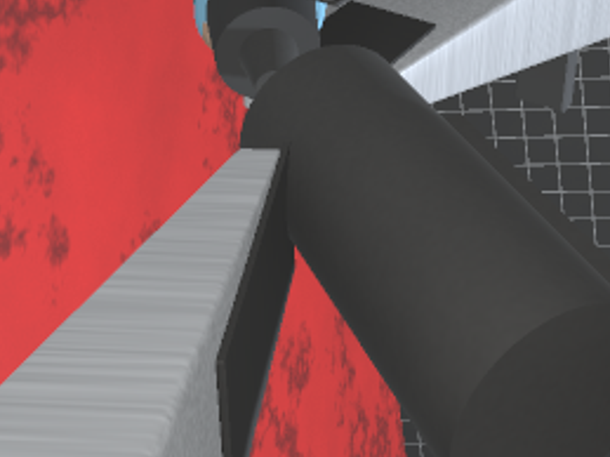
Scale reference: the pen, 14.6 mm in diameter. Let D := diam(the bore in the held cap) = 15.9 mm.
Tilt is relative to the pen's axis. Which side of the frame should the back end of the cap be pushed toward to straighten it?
Left
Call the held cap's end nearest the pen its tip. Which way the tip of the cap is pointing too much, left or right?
It points too much to the left.
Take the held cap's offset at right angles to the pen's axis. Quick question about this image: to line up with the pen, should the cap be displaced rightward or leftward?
It should be displaced leftward.
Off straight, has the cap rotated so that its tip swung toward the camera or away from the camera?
Toward the camera
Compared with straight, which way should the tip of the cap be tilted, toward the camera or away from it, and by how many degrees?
Away from the camera, 3.5°
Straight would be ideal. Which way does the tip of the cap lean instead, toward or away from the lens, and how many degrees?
Toward the lens, 3.5°
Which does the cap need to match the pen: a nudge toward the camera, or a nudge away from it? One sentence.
It needs a nudge away from the camera.
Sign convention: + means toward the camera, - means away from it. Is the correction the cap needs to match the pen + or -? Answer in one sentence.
The correction is -.
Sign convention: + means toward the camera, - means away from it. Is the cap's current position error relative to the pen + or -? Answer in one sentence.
The error is +.
